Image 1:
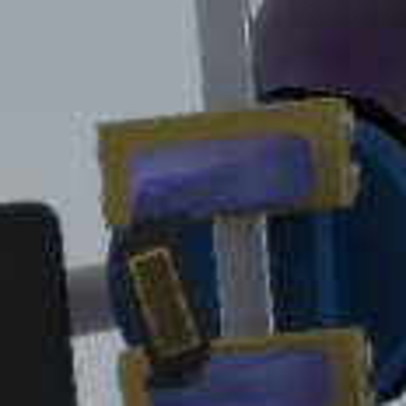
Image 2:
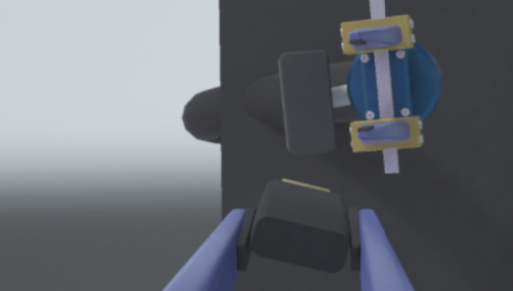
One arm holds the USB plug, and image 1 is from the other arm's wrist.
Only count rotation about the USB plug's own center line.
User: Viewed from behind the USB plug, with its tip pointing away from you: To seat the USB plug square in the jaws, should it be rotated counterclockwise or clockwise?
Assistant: counterclockwise
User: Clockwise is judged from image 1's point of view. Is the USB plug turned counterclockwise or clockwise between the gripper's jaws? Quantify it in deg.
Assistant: counterclockwise, 14 degrees
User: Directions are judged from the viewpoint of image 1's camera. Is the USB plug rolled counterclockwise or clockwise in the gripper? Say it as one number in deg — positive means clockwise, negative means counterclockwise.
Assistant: -14
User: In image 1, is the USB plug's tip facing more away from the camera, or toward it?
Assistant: toward
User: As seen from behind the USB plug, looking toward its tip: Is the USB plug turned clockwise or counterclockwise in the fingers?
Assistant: clockwise
